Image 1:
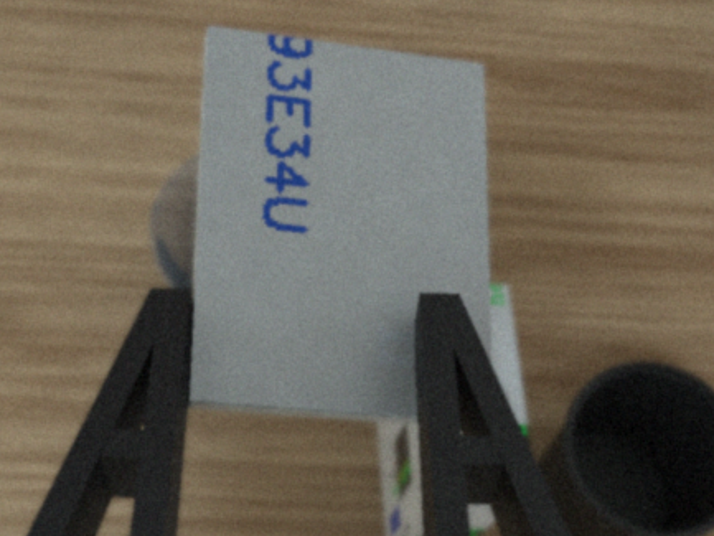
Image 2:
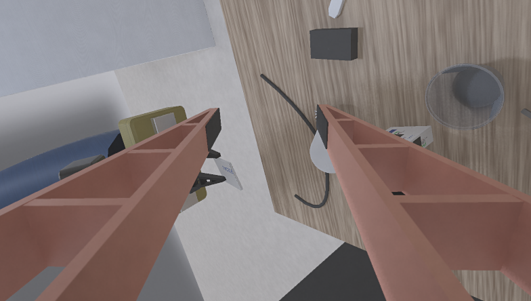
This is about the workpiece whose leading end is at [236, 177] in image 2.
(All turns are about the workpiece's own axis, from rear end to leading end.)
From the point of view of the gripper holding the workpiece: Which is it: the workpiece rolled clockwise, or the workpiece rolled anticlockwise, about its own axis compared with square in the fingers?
Clockwise
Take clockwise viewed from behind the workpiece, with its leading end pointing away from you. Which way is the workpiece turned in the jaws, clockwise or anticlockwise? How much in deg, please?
Clockwise, 12°
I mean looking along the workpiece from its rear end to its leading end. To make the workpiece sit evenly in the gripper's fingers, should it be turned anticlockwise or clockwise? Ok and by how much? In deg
Anticlockwise, 12°
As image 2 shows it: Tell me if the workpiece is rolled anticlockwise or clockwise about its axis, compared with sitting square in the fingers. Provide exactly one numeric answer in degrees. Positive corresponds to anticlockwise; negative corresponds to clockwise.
12
